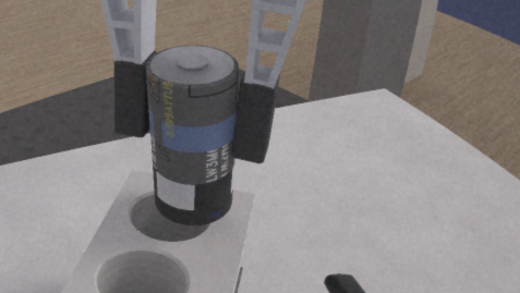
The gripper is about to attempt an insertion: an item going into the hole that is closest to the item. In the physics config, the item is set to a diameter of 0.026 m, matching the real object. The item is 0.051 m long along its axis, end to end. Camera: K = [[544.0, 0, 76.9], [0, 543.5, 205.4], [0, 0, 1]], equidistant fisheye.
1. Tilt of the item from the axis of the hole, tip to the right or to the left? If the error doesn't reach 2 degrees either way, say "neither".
right

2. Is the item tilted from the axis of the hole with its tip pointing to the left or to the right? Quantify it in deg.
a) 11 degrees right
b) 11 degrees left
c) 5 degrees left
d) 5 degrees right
d

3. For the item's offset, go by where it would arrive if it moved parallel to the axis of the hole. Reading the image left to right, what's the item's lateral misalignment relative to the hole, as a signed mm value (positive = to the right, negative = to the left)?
+7.5 mm

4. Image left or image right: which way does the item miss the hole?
Image right

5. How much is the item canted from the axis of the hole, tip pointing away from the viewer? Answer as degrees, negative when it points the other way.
5

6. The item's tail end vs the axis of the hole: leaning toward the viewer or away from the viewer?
toward
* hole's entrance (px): [169, 214]
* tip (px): [193, 199]
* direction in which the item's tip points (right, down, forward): [0.14, 0.74, 0.66]
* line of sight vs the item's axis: 49 degrees
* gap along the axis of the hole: 6.1 mm
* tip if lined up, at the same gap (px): [170, 199]
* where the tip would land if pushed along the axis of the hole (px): [191, 213]
